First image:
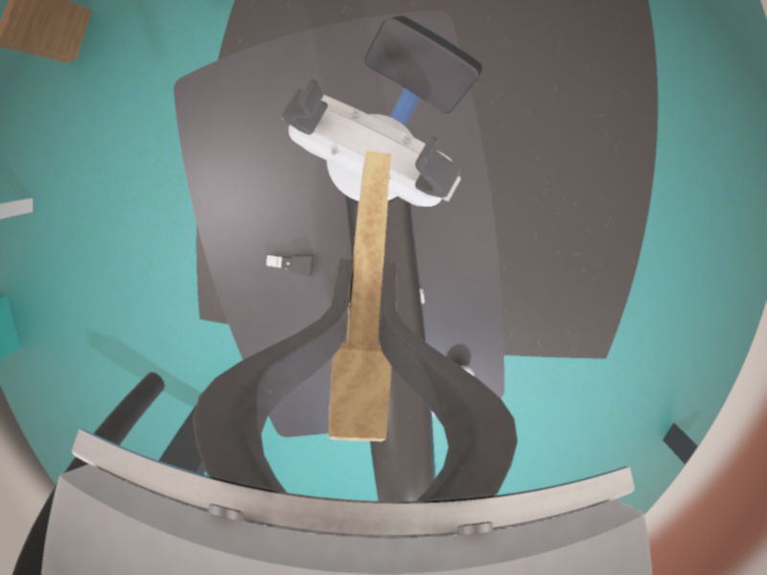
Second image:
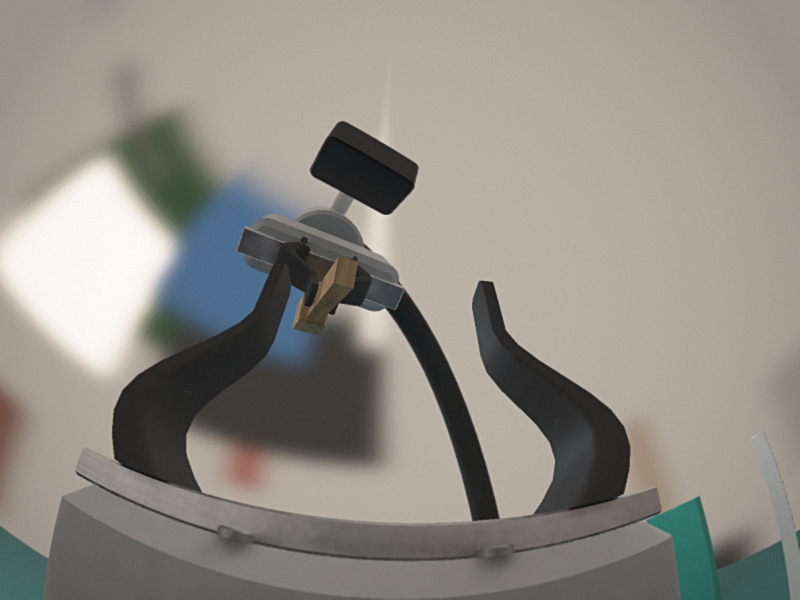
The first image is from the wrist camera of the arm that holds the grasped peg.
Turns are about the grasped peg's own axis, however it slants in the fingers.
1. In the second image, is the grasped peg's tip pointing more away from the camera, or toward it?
Toward
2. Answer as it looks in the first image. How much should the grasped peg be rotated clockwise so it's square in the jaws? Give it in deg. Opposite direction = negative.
-5.4
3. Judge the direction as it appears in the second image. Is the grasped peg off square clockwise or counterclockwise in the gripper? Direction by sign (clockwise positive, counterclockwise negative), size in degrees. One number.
-5.4
